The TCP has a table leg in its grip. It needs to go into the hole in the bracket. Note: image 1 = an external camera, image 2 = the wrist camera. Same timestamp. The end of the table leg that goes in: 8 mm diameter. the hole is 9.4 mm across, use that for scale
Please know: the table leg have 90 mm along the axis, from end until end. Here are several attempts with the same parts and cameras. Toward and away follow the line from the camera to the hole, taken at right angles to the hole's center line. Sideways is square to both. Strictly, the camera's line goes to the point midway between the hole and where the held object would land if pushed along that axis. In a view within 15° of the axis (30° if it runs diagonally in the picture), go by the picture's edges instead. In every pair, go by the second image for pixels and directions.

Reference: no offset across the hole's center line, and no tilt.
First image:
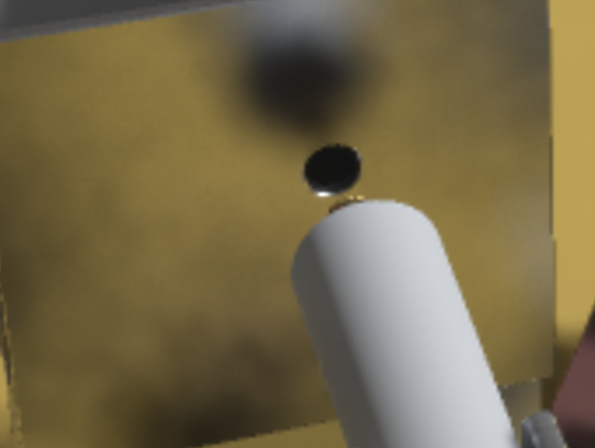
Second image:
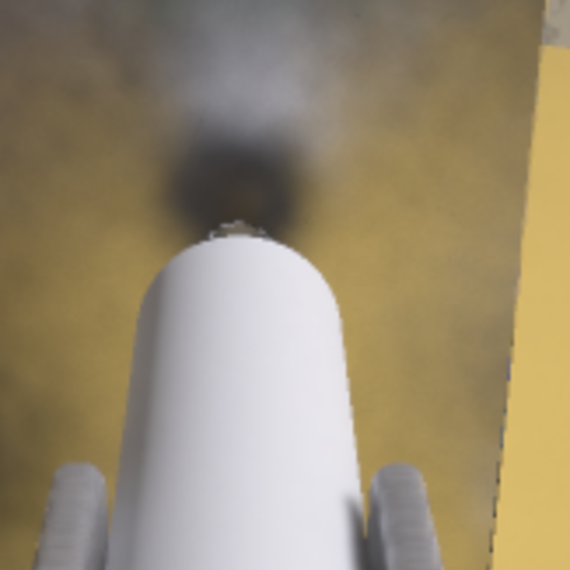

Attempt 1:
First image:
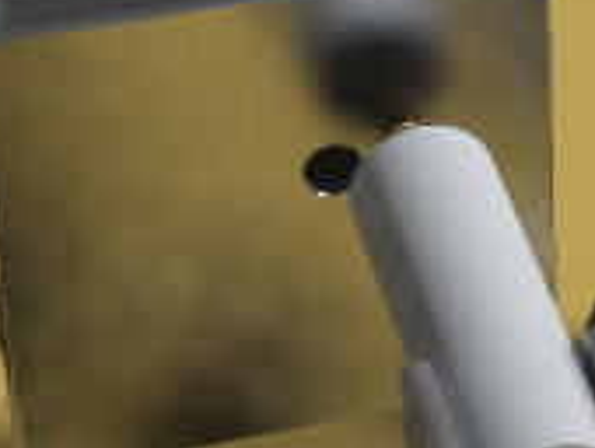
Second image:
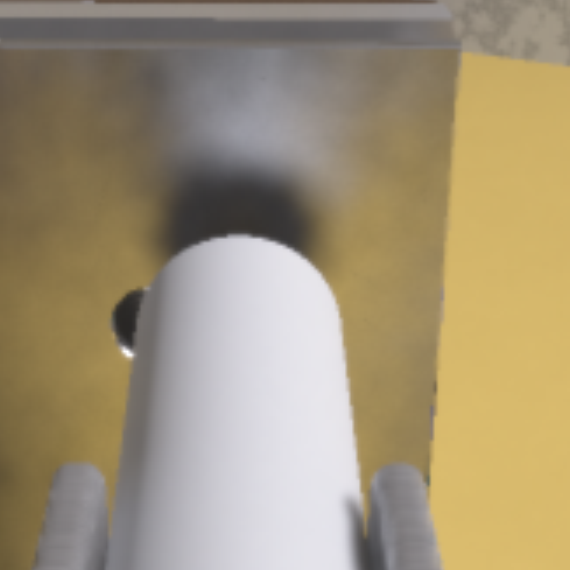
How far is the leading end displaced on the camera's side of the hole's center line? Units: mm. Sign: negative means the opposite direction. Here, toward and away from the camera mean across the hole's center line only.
6.2

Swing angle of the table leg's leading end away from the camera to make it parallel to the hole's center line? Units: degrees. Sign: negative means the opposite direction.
0

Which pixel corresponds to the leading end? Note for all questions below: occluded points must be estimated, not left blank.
(238, 295)

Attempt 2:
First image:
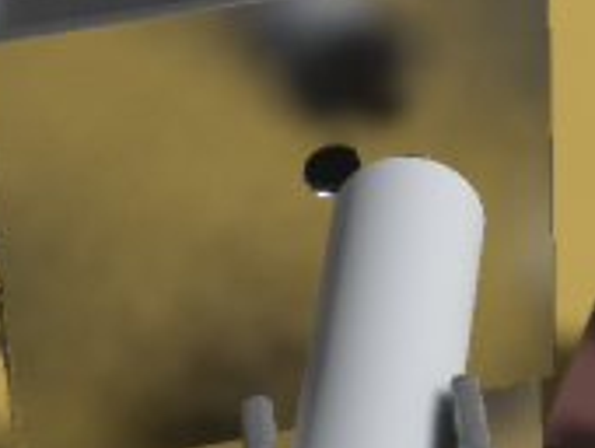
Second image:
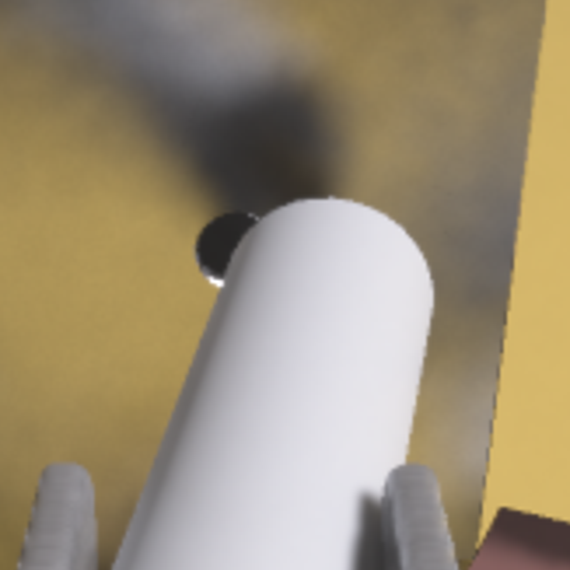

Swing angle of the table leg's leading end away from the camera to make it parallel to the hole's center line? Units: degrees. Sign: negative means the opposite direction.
-7

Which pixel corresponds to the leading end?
(341, 250)
